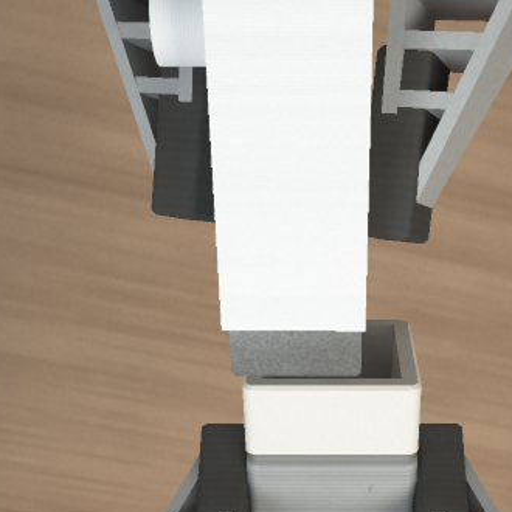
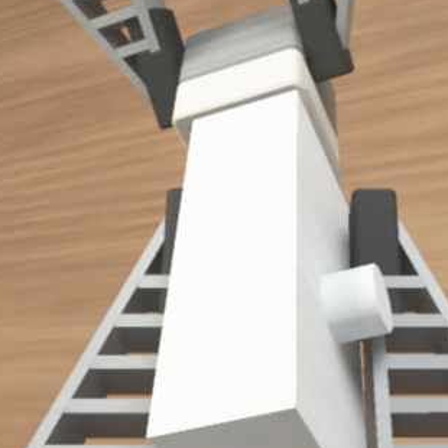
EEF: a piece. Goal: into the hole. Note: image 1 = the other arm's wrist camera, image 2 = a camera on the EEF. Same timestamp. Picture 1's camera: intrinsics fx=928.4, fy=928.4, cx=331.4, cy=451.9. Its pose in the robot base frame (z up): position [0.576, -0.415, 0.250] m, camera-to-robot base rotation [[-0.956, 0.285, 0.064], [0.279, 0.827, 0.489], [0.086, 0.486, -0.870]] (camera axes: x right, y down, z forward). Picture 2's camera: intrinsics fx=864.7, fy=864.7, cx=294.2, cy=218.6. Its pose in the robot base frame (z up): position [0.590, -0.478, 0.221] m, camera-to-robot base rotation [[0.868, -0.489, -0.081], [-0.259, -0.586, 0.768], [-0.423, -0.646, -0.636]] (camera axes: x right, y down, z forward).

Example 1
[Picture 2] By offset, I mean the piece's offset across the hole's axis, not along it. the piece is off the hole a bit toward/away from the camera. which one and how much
toward, 3 mm
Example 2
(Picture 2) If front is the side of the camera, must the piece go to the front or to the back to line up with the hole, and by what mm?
To the back, 3 mm.
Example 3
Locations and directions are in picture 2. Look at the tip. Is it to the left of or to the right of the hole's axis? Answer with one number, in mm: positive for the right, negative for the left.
3
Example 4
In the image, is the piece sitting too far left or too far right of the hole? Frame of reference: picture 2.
Right
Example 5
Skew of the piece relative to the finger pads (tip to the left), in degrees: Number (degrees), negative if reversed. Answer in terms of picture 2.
-1
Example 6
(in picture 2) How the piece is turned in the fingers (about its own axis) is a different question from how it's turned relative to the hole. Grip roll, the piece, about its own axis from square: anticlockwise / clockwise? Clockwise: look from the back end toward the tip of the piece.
Anticlockwise
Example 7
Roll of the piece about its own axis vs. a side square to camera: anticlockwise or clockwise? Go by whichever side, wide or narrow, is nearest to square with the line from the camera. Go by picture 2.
Anticlockwise
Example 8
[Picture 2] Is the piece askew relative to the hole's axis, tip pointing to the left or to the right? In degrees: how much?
0 degrees
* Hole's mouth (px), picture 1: (331, 350)
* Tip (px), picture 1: (298, 351)
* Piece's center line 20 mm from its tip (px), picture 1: (296, 181)
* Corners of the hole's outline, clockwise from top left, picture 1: (270, 325), (393, 325), (401, 378), (262, 378)
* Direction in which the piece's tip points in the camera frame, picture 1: [0.00, 0.86, 0.50]
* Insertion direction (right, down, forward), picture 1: [0.00, 0.86, 0.50]
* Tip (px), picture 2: (277, 137)
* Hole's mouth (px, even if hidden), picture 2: (258, 151)
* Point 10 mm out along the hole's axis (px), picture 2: (256, 195)
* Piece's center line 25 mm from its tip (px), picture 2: (274, 259)
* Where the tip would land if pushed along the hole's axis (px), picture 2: (277, 134)
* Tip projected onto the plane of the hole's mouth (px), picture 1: (298, 357)
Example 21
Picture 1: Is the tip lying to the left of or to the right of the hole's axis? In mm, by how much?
4 mm left
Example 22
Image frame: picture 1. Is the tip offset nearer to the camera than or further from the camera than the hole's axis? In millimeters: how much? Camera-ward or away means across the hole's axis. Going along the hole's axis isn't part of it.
2 mm nearer
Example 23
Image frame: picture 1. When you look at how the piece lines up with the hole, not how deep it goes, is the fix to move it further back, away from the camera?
Yes
